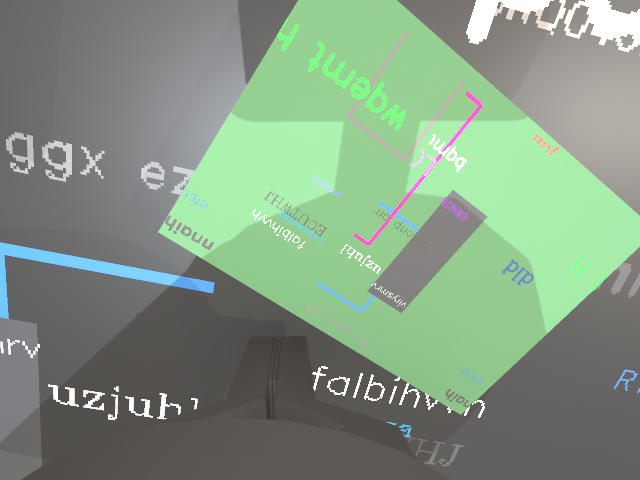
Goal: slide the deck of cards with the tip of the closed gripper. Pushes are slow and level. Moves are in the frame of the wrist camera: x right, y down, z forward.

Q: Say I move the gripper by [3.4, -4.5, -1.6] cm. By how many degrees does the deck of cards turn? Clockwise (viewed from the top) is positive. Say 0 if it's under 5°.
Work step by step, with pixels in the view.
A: The push goes from [279, 366] to [403, 213].
In the view, it goes mostly up.
The center of mass is at [401, 219].
The push's line passes through the center of mass.
Pushing up, through the center of mass, slides it with almost no turn.
Answer: 0
